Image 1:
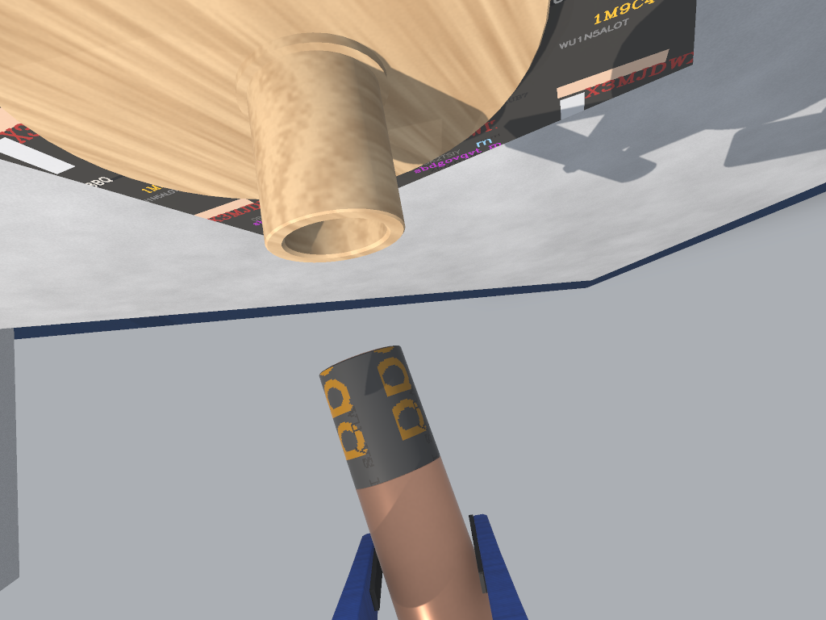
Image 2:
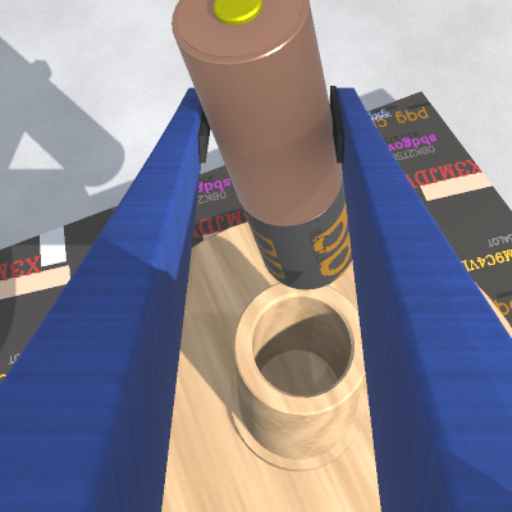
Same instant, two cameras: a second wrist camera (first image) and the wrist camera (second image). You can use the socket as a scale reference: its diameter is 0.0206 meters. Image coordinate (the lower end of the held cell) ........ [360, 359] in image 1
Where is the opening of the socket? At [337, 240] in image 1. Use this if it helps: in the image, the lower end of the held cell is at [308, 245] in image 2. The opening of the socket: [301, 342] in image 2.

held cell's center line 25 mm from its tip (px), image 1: [399, 475]
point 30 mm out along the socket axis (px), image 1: [360, 387]
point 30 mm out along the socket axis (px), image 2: [306, 277]
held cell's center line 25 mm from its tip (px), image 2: [287, 175]
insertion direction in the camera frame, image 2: [0.00, 0.66, 0.75]
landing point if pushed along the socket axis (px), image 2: [304, 298]
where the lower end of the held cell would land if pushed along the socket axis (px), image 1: [343, 254]
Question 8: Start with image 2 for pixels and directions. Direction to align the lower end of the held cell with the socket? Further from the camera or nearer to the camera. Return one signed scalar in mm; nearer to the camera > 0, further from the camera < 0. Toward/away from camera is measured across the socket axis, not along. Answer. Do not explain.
10
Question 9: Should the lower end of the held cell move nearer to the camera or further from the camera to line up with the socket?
nearer
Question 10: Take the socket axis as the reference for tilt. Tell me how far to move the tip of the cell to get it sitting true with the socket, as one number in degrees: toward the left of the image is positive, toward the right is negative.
10°
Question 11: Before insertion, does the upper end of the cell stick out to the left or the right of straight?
left
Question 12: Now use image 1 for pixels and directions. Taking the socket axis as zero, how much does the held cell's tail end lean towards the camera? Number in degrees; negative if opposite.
2
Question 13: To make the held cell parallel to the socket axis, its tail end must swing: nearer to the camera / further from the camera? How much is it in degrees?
2° further
